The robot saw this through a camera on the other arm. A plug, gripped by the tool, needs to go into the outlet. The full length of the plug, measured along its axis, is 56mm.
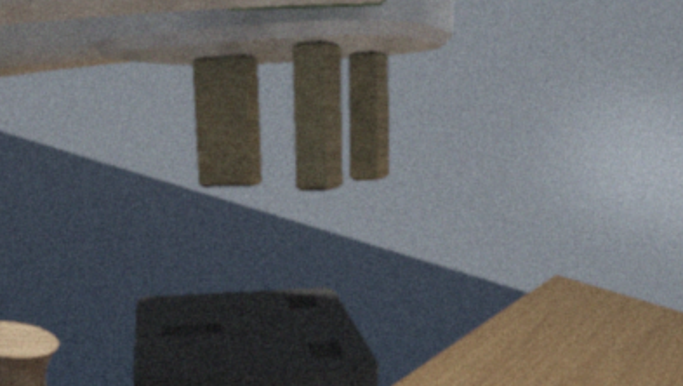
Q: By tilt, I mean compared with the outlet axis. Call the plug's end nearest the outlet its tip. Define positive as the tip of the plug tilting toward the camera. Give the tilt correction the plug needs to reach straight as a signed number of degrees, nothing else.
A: -7.3

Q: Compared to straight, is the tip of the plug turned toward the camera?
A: Yes

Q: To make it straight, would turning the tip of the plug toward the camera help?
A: No

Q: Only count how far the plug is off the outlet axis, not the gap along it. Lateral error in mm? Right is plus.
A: 5.2 mm

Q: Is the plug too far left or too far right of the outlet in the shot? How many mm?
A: Right, 5.2 mm

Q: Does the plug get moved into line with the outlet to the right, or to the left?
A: left

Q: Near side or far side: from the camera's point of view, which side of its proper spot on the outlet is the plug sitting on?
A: Far side

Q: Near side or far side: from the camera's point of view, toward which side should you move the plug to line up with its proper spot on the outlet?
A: Near side

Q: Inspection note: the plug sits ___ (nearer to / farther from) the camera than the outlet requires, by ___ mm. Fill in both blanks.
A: Farther from, 4.7 mm
